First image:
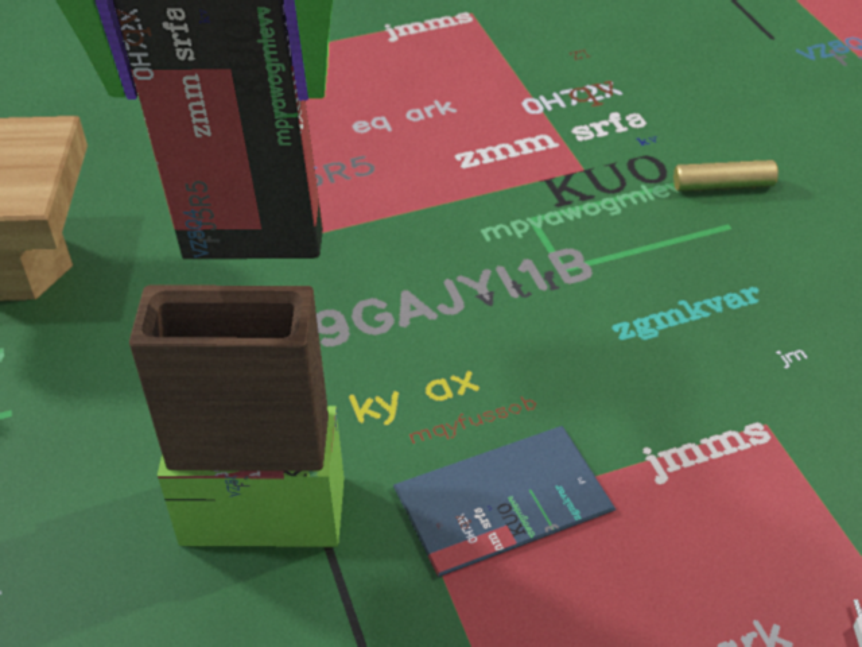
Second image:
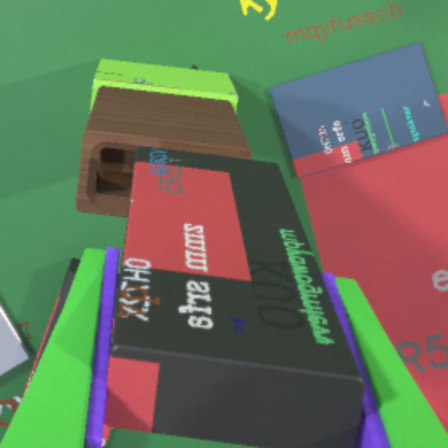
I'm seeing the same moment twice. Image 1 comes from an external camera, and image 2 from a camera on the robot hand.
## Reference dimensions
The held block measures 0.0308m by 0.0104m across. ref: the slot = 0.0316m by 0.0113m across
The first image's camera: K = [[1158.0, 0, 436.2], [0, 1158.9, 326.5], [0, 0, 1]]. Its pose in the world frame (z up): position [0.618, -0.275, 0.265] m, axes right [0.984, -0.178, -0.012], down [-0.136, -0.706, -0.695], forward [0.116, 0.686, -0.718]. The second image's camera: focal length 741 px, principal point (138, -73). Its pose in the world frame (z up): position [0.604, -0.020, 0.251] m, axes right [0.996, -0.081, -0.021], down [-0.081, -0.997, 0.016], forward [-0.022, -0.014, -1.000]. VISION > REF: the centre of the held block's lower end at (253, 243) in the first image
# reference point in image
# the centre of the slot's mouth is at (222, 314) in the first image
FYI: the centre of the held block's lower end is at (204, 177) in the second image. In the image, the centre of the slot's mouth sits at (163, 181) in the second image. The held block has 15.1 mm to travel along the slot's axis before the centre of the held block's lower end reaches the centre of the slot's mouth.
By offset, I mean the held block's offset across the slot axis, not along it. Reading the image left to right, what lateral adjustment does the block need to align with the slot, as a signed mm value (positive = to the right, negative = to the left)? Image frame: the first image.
-9.5 mm
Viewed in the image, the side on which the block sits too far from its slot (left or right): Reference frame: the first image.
Right
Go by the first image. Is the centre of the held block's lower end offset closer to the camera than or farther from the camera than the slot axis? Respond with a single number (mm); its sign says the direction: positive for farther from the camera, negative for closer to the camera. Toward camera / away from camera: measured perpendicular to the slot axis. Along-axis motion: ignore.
4.9
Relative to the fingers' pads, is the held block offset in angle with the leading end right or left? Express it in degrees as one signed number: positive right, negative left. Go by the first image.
1
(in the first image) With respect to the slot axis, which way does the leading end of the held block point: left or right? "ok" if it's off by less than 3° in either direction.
ok
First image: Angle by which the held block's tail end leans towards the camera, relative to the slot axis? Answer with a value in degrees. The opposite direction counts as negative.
2
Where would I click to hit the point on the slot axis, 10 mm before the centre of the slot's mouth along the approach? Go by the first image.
(216, 282)
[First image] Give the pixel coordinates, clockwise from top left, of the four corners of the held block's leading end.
(188, 228), (323, 226), (319, 259), (181, 260)
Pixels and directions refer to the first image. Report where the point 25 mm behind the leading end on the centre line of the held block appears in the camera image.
(235, 156)
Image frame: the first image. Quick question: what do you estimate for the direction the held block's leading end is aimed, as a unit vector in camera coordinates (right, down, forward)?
[0.03, 0.67, 0.75]
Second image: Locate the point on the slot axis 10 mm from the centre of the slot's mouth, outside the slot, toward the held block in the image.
(163, 197)
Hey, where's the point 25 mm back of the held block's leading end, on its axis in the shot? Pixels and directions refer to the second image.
(211, 231)
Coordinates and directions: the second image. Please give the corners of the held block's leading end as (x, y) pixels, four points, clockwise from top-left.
(136, 144), (279, 162), (273, 210), (130, 192)
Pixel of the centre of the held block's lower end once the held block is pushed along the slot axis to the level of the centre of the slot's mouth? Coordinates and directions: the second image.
(200, 154)
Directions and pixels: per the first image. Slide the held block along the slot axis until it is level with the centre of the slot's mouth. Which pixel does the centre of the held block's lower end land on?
(261, 292)
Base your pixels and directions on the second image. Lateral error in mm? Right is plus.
9.3 mm
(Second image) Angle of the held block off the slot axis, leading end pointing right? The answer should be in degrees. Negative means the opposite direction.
1
